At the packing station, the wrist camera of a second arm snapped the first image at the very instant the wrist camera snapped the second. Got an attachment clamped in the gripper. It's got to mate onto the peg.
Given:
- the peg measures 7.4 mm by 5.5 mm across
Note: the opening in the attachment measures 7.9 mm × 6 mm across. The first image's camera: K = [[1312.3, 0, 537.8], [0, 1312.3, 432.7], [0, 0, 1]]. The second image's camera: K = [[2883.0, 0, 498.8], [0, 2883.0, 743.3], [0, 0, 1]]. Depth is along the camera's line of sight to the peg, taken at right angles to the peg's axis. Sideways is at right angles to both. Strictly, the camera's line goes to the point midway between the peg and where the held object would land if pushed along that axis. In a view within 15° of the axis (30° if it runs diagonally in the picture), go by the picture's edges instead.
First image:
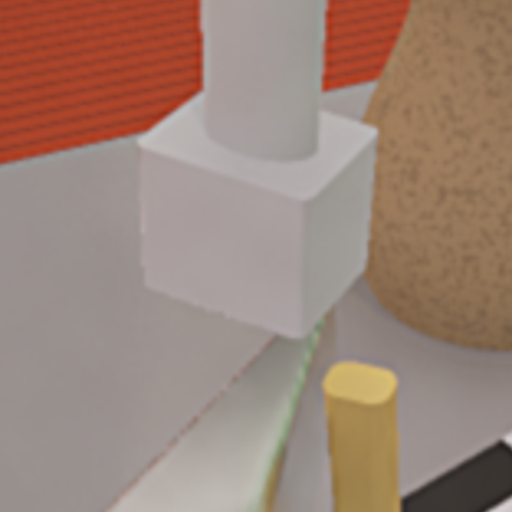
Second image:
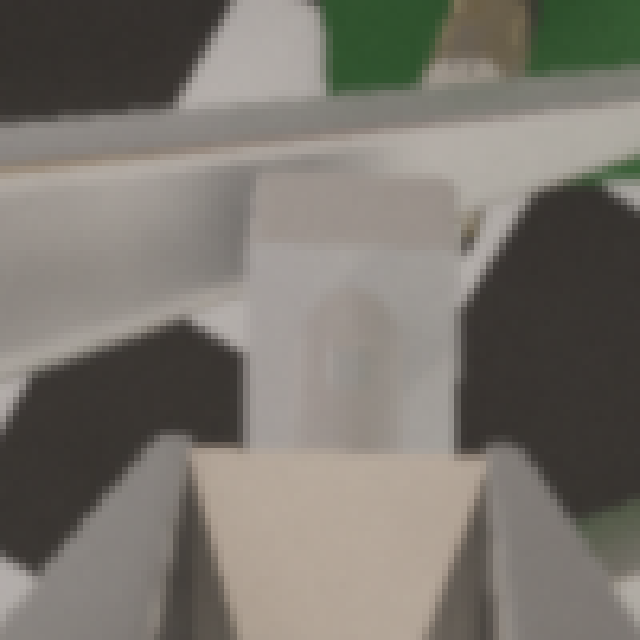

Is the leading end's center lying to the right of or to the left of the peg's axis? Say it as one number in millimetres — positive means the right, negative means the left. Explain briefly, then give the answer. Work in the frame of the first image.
Leading end at (258, 275), peg at (360, 382)
Gap along the axis ≈ 11.6 mm
Pushed straight on, it lands at (268, 361)
Its miss has a component of 89.2 px to the left
Scale that way ≈ 9.56 px/mm
Offset = 89.2 / 9.56 = 9.3 mm
=> -9.3
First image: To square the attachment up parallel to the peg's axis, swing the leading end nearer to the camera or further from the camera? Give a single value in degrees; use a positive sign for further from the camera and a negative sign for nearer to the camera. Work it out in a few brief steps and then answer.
Leading end at (258, 275)
20 mm back along its center line: (262, 94)
If it were straight, that would be at (237, 99)
The difference has a component of 5.5 px further from the camera
At about 5.84 px/mm, that's 5.5 / 5.84 = 0.9 mm
Its tail end leans asin(0.9 / 20) = 3° that way, so its leading end points nearer to the camera
=> 3
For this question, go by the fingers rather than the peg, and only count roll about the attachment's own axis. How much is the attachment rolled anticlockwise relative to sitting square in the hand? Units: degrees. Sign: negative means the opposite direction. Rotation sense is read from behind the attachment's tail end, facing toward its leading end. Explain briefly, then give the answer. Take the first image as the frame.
Across its leading end, its midline runs from (181, 249) to (337, 302)
Square in the fingers, that would run from (181, 249) to (337, 302)
So it's rolled about 0°
=> 0
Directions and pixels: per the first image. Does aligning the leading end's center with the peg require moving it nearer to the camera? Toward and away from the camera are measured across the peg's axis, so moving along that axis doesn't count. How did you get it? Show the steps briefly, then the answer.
The first image: leading end at (258, 275), peg at (360, 382)
The second image: leading end at (355, 280), peg at (379, 359)
Let g be the gap along the axis, d the offset away from the first image's camera, and s the offset to the right in the first image
s ≈ -9.3 mm
In the first image it looks 11.2 mm out along the axis: 0.73 g + 0.68 d + 0.03 s = 11.2
In the second image it looks -5.2 mm out along the axis: 0.33 g - 0.68 d + 0.65 s = -5.2
Solving: g = 11.6 mm, d = 4.4 mm
=> Yes
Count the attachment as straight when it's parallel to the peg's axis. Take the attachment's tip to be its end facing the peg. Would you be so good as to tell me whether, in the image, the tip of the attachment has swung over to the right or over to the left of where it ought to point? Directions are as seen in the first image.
It has swung 6° over to the left.
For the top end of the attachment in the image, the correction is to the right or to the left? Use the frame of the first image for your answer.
left
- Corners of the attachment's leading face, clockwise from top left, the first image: (139, 287), (220, 214), (369, 264), (301, 344)
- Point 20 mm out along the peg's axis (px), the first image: (351, 227)
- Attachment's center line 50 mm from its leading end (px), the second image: (338, 572)
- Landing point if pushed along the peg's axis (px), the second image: (372, 238)
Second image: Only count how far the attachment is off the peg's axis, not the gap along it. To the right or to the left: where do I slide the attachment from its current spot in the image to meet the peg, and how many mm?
To the right, 4.0 mm
